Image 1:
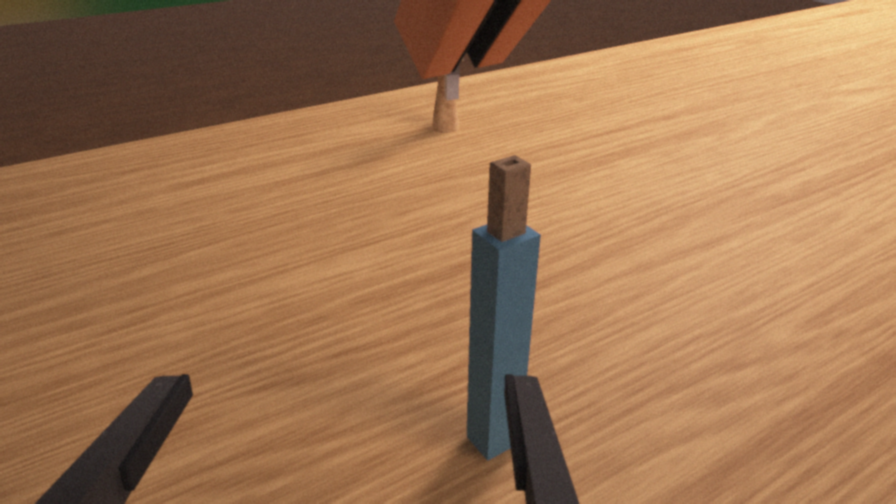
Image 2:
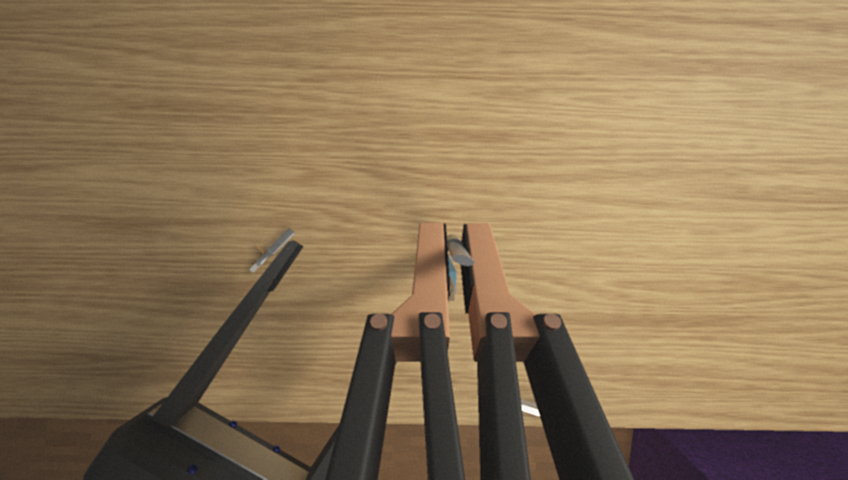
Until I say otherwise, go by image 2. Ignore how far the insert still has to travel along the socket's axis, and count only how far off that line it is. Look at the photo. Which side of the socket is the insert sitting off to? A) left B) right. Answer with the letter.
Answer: B
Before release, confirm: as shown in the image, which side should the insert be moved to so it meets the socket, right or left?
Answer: Left
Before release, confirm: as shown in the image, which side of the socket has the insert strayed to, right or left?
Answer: Right
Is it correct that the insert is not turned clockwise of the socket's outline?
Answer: No
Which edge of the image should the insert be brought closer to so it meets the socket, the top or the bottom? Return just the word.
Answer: bottom
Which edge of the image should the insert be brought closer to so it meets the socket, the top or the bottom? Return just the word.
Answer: bottom
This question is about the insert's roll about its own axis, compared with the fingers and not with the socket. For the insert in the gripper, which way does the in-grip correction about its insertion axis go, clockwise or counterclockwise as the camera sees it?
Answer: counterclockwise
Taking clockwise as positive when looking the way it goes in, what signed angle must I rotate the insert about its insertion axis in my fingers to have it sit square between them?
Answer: -15°
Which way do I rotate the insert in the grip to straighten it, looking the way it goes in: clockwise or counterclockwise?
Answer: counterclockwise
